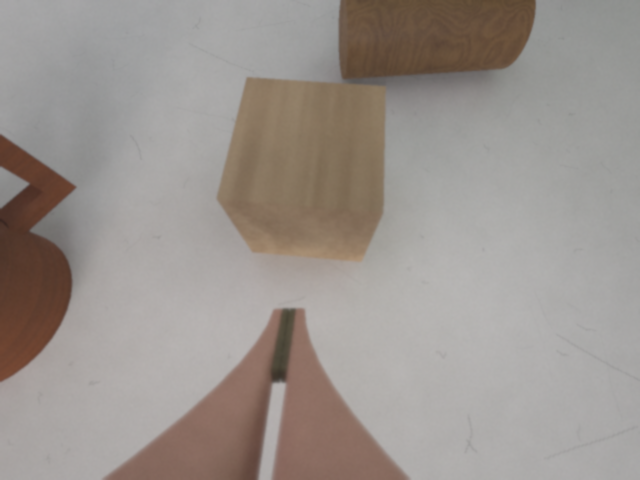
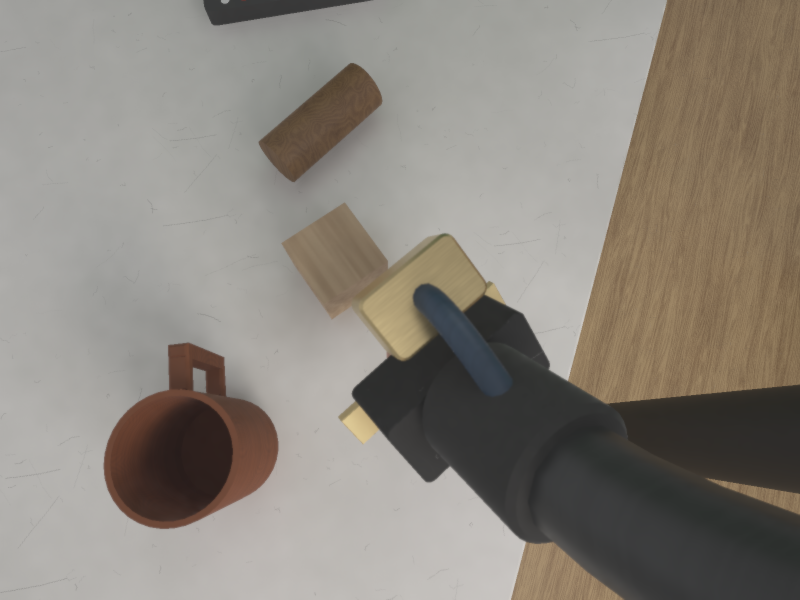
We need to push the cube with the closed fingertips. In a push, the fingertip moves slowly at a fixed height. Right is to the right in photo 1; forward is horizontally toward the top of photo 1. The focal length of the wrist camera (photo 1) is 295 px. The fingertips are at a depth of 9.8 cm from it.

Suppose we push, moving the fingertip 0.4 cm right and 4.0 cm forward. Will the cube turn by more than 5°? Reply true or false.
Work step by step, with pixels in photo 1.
The push goes from (289, 313) to (303, 206).
In photo 1, it goes mostly up.
The center of mass is at (310, 179). Projected to the push's height, it's at (309, 169).
The push's line passes through the center of mass.
Pushing up, through the center of mass, slides it with almost no turn.
Answer: false

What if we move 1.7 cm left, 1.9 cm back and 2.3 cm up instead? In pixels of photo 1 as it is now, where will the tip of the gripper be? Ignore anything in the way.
(204, 380)
